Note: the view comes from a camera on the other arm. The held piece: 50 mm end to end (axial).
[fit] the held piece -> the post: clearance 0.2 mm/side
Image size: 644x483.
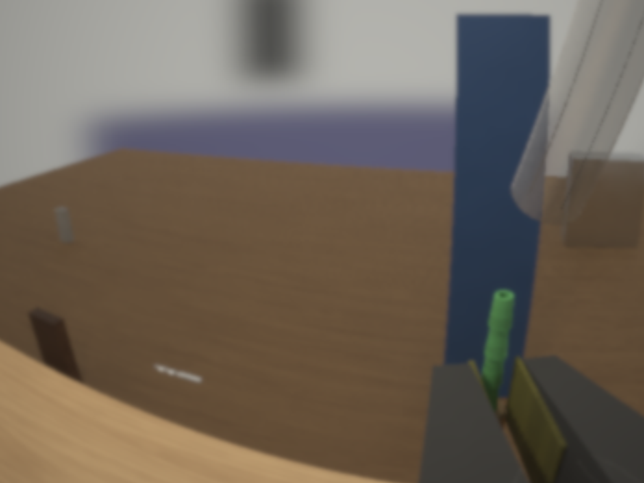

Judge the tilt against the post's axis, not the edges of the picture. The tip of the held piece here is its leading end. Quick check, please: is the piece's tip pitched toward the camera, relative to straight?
No
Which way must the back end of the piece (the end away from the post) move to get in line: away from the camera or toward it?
Away from the camera
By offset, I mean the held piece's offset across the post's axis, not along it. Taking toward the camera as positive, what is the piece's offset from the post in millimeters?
17.5 mm
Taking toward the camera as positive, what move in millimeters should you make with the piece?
-17.5 mm
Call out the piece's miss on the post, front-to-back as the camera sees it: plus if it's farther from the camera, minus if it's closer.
-17.5 mm
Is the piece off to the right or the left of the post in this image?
The right
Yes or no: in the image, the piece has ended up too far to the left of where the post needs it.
No
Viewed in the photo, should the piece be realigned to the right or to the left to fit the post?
Left
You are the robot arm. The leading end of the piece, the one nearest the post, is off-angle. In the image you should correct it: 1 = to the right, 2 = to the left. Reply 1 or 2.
1
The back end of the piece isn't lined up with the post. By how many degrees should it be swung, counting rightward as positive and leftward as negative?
-15°
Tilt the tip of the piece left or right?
Right
